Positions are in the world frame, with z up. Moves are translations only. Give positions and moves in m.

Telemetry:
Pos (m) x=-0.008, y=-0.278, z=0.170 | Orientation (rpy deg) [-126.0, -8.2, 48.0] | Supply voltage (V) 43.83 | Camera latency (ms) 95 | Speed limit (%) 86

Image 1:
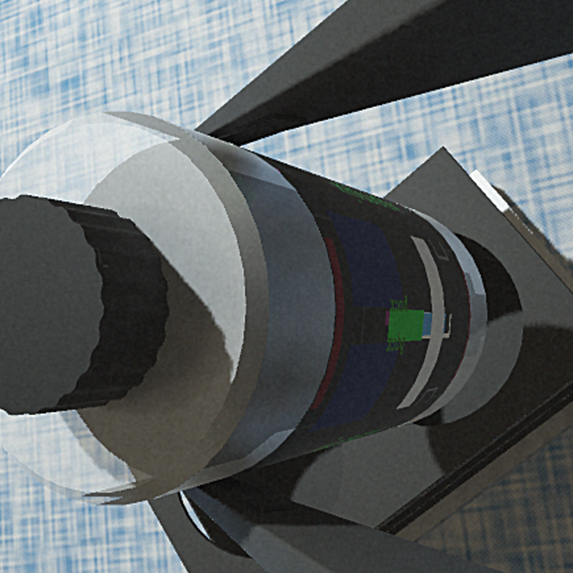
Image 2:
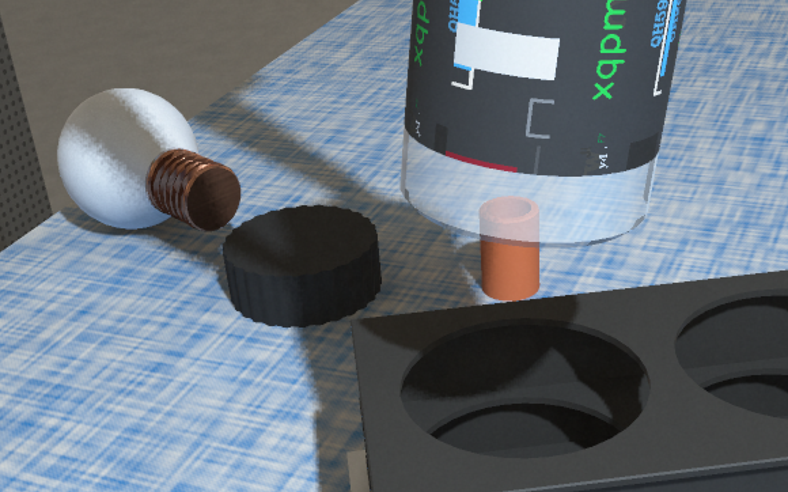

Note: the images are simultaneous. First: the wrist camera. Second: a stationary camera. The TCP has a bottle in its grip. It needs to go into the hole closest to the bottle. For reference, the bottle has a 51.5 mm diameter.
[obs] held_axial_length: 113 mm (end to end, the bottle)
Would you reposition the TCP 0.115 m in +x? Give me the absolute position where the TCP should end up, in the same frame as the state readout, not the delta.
x=0.107, y=-0.278, z=0.170

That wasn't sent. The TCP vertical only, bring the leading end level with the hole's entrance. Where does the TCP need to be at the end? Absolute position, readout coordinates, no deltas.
x=-0.008, y=-0.278, z=0.127
